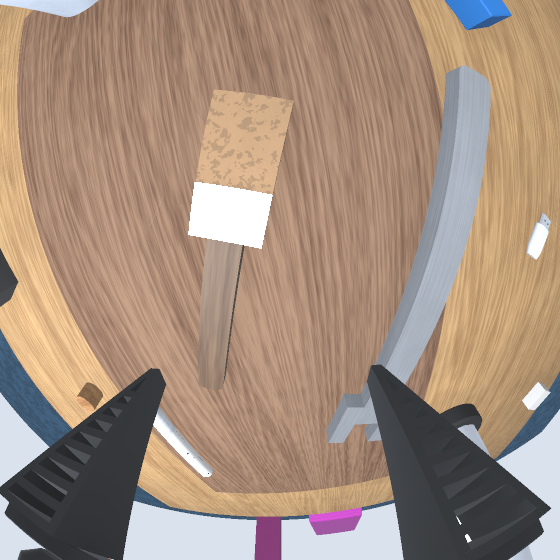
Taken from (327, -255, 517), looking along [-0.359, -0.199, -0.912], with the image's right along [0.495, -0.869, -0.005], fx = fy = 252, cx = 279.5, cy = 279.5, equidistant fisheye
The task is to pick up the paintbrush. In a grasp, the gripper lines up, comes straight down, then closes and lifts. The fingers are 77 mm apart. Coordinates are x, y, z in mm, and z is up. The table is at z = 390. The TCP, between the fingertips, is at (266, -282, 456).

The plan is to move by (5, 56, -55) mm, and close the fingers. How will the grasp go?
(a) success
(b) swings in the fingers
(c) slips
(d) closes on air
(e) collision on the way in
e

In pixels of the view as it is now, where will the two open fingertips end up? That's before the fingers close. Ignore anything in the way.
(118, 253) and (250, 242)

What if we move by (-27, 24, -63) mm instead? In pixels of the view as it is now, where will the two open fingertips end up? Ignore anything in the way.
(157, 314) and (276, 312)

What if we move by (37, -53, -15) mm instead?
(328, 345) and (478, 326)

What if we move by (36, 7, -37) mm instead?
(202, 256) and (382, 249)
